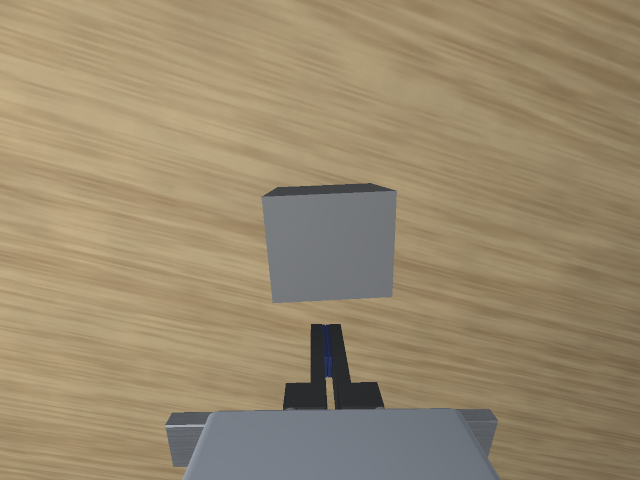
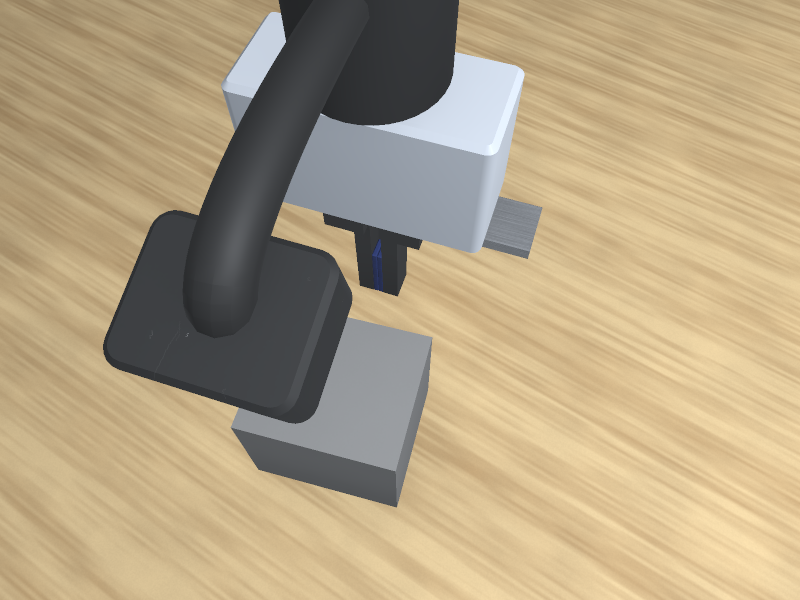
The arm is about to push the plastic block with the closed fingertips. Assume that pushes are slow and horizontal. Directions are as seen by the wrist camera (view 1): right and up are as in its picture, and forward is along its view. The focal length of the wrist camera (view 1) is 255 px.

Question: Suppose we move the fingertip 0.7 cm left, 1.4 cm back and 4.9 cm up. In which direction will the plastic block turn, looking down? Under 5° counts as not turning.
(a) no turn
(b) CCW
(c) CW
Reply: c

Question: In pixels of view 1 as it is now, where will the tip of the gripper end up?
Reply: [314, 259]

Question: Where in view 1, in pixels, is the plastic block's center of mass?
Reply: [327, 235]

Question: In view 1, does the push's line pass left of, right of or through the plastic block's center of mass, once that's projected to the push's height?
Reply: Left of it

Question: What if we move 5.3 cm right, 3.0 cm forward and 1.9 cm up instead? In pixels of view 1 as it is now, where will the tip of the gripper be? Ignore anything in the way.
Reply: [393, 293]
